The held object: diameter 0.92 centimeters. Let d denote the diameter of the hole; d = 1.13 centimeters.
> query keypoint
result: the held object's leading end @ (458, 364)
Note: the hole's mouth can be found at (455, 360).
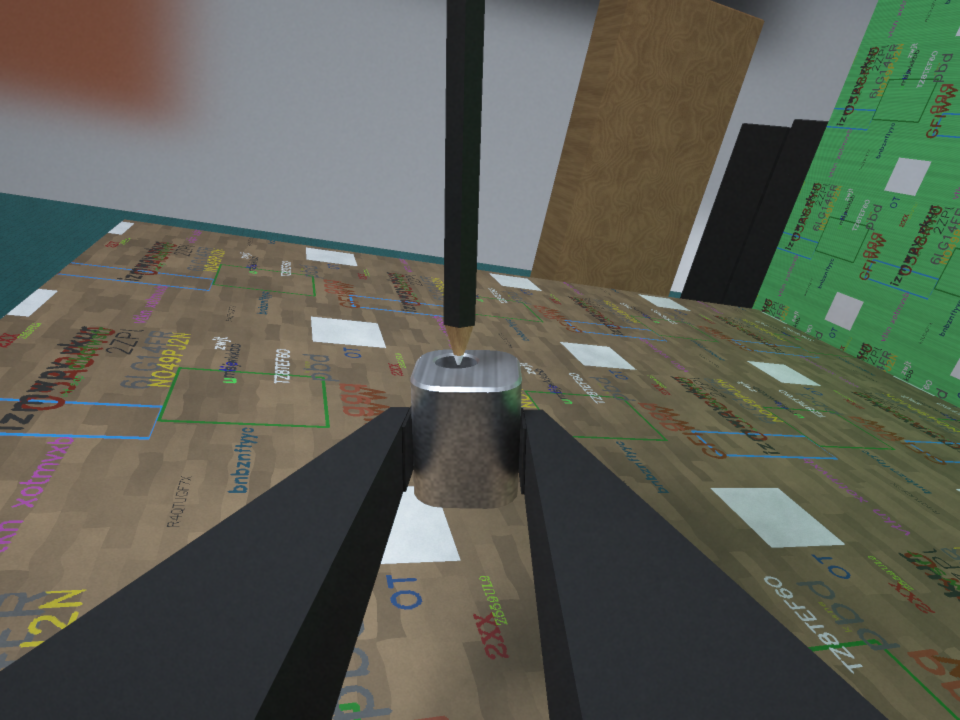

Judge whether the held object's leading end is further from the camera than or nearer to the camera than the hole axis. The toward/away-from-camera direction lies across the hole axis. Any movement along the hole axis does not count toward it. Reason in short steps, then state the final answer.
Leading end at (458, 364), hole at (455, 360)
Gap along the axis ≈ 0.1 mm
Pushed straight in, it lands at (458, 364)
Its miss has a component of 4.2 px nearer to the camera
Scale that way ≈ 1.28 px/mm
Offset = 4.2 / 1.28 = 3.3 mm
Answer: Nearer
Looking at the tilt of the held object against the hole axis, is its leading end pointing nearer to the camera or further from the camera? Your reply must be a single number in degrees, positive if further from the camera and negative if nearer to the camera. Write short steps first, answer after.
If it were straight, the held object would be seen about 70° from end-on
It's seen about 68° from end-on
Its back end leans 70 - 68 = 2° nearer to the camera, so its leading end points further from the camera
Answer: 2
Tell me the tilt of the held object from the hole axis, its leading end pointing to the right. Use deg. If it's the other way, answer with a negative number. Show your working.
Leading end at (458, 364)
50 mm back along its center line: (462, 162)
If it were straight, that would be at (458, 162)
The difference has a component of 4.5 px to the right
At about 4.32 px/mm, that's 4.5 / 4.32 = 1.0 mm
Its back end leans asin(1.0 / 50) = 1° that way, so its leading end points to the left
Answer: -1
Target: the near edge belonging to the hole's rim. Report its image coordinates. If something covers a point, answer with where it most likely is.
(455, 367)
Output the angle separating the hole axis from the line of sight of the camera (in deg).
70
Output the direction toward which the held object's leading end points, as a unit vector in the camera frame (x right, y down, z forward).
[-0.03, 0.93, 0.36]
